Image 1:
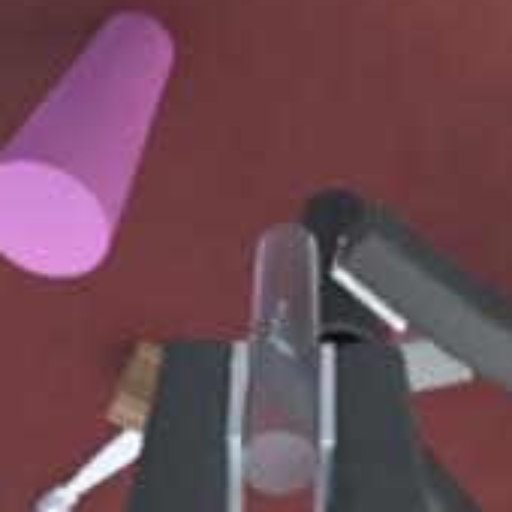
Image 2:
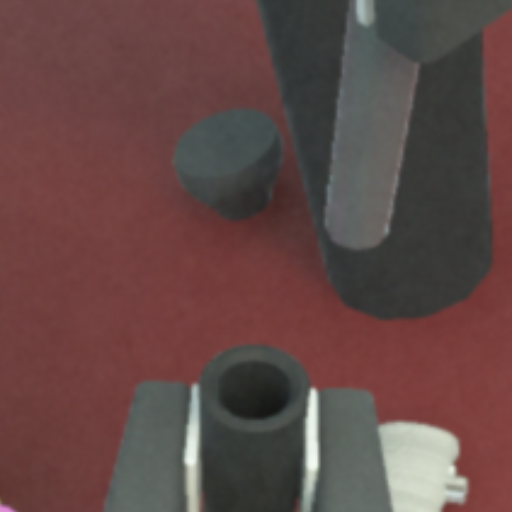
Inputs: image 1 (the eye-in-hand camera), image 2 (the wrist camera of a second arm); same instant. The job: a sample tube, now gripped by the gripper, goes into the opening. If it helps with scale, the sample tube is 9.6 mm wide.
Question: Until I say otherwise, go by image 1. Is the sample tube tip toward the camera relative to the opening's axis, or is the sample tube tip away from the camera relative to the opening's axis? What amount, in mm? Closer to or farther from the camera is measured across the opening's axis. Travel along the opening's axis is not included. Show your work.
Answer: Image 1: tip at [287, 248], opening at [338, 360]
Image 2: tip at [355, 229], opening at [254, 384]
Let g be the gap along the axis, d the offset away from image 1's camera, and s the offset to the right in image 1
s ≈ -8.7 mm
In image 1 it looks -18.6 mm out along the axis: 0.53 g + 0.85 d + 0.03 s = -18.6
In image 2 it looks 24.2 mm out along the axis: 0.64 g - 0.51 d - 0.58 s = 24.2
Solving: g = 8.5 mm, d = -26.9 mm
So: Toward, 26.9 mm
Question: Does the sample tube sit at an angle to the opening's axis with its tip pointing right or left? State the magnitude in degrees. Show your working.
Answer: Tip at [287, 248]
50 mm back along its center line: [281, 423]
If it were straight, that would be at [281, 423]
The difference has a component of 0.0 px right
At about 7.8 px/mm, that's 0.0 / 7.8 = 0.0 mm
Its tail end leans asin(0.0 / 50) = 0° that way
So: 0°
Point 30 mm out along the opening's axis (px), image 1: [342, 458]
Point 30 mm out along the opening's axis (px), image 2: [260, 224]
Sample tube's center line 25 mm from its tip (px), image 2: [378, 81]
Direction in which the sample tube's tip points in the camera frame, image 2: [-0.01, 0.56, 0.83]
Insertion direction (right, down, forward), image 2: [-0.01, 0.56, 0.83]
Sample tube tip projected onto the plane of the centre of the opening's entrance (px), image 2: [349, 271]
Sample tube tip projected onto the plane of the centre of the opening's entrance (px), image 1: [288, 225]
